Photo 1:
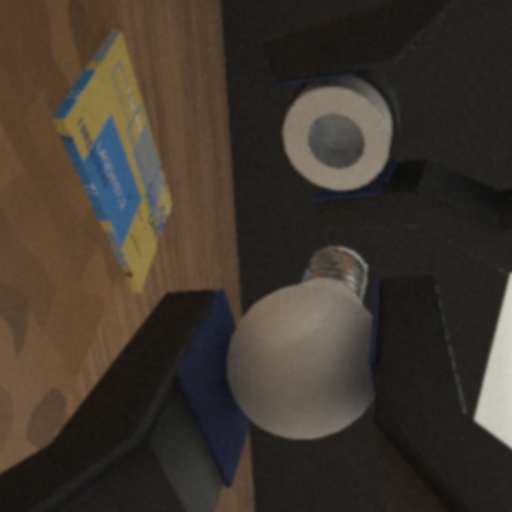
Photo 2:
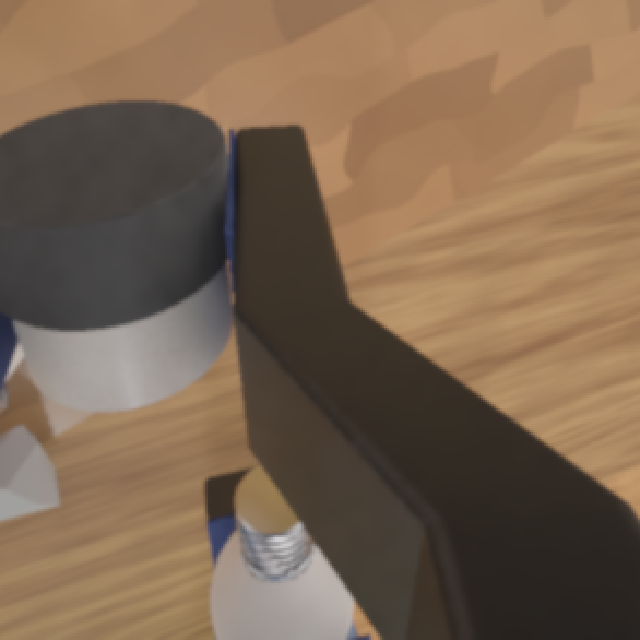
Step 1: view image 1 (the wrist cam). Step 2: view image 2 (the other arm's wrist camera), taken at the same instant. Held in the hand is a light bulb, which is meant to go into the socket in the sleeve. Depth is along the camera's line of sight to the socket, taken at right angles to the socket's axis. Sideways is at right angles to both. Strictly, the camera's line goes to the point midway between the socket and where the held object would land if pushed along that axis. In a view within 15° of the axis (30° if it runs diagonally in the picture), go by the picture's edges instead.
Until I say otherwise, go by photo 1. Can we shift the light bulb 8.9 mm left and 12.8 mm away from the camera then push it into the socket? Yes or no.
No. That move goes the wrong way. Swing the light bulb's rear end 2 deg right, pivoting on its leading end. Move the light bulb 8.9 mm left and 12.8 mm toward the camera. Then guide it straight in.
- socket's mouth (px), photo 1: (336,141)
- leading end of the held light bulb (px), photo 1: (339,270)
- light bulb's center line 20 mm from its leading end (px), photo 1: (317,333)
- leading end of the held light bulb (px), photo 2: (274,496)
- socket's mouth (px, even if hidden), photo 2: (133,330)
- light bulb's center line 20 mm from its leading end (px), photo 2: (280,571)
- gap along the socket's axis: 33.2 mm
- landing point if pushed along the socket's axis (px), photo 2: (256,325)
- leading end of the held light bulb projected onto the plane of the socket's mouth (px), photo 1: (356,200)
